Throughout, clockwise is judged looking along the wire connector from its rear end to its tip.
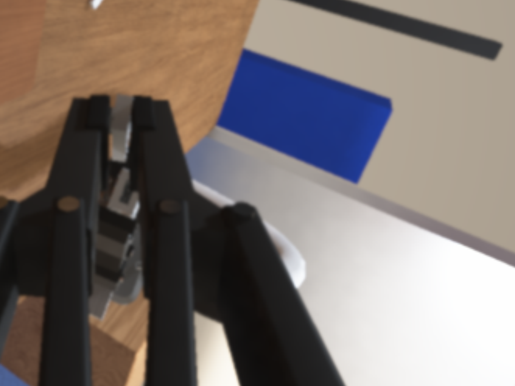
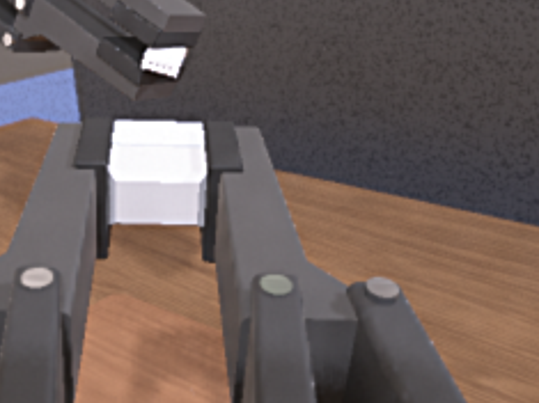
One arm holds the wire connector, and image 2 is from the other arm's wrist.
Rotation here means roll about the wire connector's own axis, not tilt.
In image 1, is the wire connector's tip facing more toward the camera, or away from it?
away
